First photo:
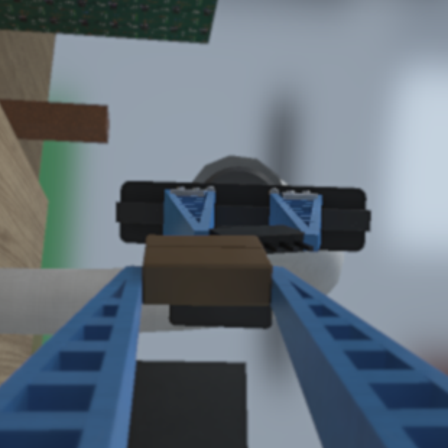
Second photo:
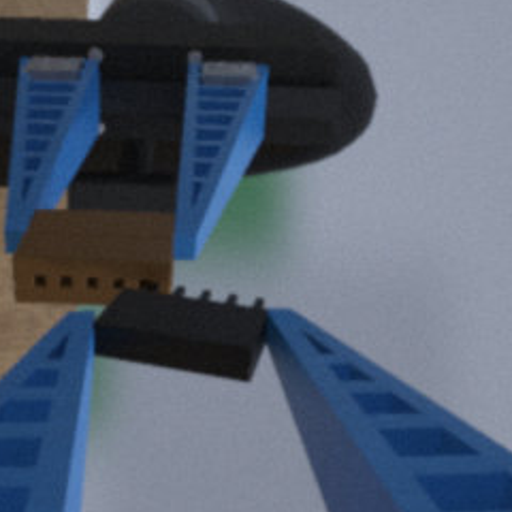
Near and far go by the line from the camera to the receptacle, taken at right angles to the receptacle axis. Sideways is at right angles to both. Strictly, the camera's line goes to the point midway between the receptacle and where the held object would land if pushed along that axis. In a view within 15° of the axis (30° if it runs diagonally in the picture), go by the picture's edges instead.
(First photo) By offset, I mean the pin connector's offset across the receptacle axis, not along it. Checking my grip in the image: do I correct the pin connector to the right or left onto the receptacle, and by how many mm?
Left, 20.4 mm

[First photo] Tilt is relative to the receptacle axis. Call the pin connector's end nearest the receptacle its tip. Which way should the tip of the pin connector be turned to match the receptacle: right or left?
Left

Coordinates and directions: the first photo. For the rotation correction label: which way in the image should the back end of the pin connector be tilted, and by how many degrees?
Right, 15°

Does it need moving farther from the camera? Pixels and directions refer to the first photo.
No.
